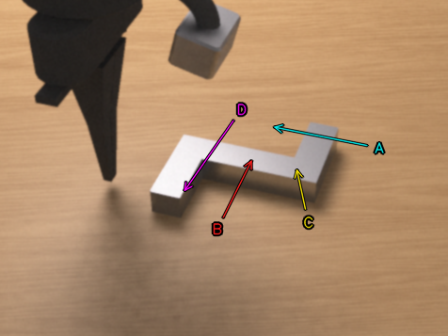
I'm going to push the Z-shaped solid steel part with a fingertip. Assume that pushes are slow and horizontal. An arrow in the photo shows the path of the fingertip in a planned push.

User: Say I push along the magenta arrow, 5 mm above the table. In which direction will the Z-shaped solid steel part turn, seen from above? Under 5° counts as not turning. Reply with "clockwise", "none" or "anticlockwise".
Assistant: anticlockwise
